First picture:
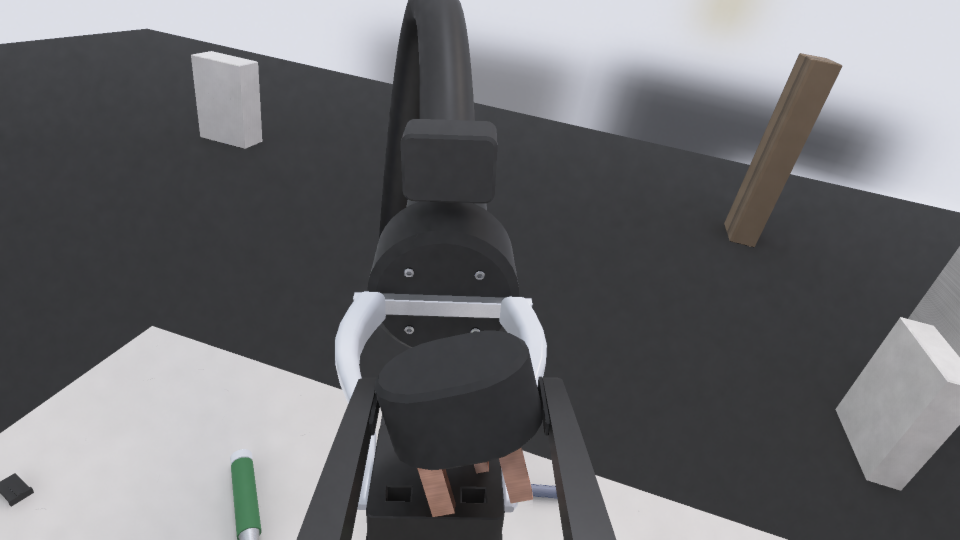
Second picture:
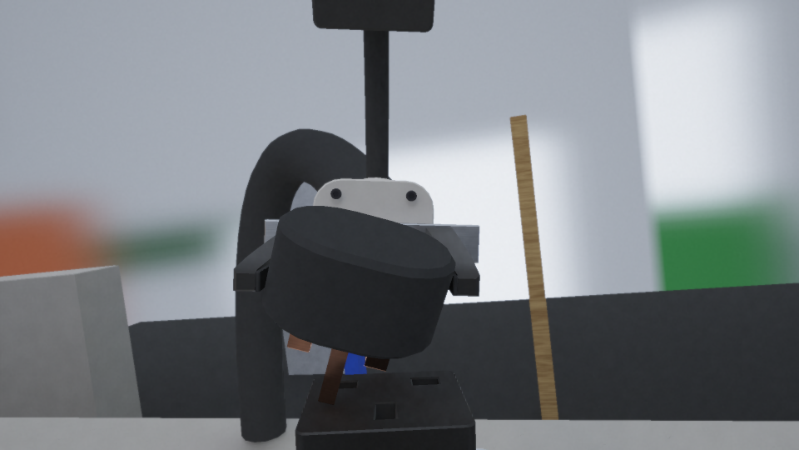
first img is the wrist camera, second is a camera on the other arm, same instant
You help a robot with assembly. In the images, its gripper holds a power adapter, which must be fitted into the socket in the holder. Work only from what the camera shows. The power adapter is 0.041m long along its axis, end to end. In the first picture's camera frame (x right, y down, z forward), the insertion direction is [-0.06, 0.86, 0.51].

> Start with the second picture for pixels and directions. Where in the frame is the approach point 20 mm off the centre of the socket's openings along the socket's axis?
x=382, y=317
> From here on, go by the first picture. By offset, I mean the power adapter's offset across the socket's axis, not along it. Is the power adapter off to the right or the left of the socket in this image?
The right
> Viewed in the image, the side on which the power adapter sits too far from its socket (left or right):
Right
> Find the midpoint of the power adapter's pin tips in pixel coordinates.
x=483, y=481
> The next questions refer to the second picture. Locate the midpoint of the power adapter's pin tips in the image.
x=332, y=376
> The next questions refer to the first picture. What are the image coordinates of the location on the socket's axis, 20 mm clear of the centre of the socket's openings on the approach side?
x=439, y=421
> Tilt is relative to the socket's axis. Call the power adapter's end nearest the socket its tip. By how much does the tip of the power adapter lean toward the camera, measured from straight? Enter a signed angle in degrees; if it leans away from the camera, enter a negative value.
14°
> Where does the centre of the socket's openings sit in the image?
x=437, y=467
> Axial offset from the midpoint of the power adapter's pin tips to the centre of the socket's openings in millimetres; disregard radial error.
3.2 mm
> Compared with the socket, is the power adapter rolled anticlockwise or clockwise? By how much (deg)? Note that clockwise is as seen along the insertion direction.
2° clockwise
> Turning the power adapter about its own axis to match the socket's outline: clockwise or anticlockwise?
anticlockwise
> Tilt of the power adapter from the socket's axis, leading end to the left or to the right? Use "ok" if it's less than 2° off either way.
right
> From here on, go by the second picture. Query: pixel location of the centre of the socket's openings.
x=385, y=397
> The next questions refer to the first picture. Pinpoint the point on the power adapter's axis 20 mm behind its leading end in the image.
x=467, y=424
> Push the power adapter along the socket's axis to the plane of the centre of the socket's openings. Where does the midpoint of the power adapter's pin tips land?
x=482, y=488
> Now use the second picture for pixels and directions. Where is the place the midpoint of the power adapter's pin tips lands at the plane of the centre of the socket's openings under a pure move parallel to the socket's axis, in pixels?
x=332, y=388
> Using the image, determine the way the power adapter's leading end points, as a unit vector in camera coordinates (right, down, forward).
[-0.26, 0.92, 0.29]
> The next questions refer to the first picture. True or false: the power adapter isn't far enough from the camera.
True
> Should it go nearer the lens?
No
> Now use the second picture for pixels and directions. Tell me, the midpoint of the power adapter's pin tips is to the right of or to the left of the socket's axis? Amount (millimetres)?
13.2 mm left
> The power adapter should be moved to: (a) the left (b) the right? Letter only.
b
